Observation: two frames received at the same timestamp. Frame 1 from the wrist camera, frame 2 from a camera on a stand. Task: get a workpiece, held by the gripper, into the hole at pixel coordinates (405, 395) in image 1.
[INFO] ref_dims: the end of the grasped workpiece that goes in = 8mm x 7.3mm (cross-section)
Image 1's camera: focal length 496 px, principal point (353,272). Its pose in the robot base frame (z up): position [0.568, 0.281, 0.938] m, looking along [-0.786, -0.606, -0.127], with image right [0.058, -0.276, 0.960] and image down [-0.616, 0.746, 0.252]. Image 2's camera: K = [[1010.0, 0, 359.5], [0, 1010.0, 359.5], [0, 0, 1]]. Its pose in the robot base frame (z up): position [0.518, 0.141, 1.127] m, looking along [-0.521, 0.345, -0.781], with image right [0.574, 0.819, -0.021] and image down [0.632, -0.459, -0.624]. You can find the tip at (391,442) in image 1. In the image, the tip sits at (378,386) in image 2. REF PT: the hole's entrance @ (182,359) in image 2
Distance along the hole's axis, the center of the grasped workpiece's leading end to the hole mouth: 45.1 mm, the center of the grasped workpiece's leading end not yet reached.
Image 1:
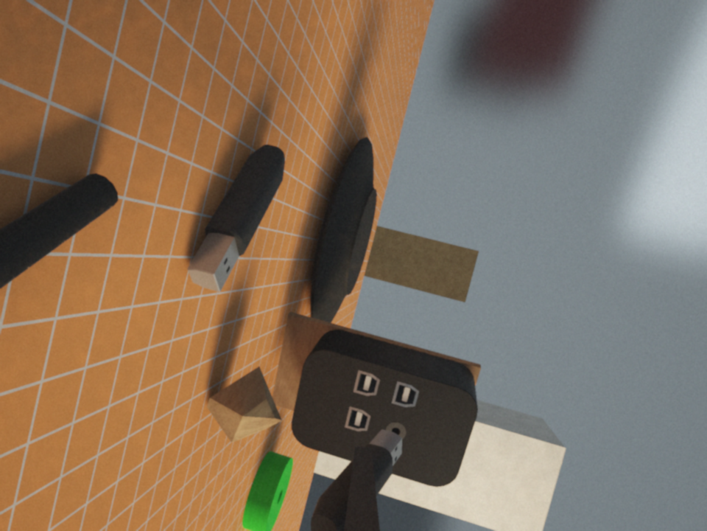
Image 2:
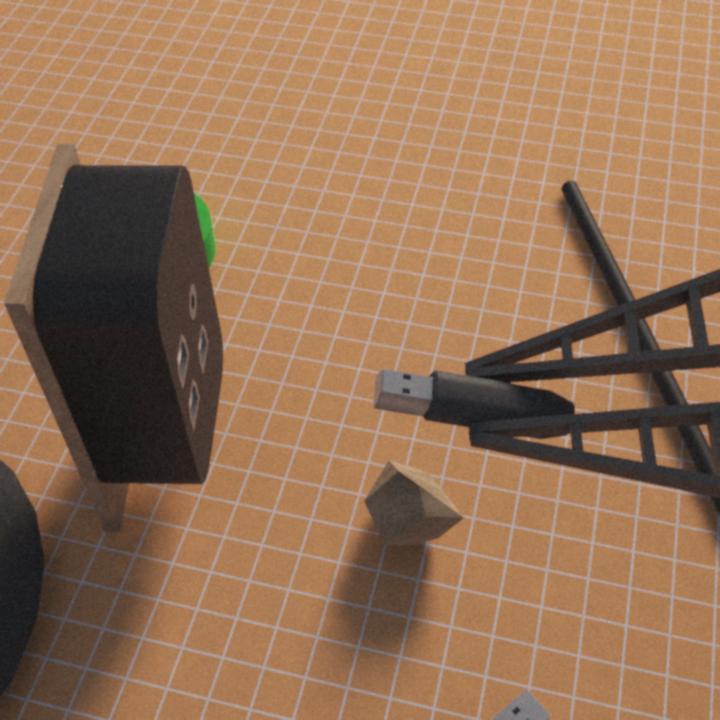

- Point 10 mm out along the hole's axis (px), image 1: (403,407)

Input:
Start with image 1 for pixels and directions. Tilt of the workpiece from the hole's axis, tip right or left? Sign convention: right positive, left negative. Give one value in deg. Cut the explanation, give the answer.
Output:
15.3

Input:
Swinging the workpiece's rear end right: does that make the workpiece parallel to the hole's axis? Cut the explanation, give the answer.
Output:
Yes

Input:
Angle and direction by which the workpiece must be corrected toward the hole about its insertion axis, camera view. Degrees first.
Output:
11.9° clockwise

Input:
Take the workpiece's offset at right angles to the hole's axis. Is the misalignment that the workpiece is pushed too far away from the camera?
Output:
No
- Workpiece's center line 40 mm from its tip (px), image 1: (335,514)
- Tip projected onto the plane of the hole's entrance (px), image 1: (403,382)
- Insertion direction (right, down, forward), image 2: [-1.00, -0.01, 0.03]
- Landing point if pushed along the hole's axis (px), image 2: (180,384)
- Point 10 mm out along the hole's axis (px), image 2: (225,359)

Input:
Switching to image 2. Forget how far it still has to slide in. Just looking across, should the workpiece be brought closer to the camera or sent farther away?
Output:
farther away

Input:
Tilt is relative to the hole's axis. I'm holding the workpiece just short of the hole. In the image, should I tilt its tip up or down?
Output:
Down

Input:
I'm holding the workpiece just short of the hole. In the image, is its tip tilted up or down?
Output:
Up
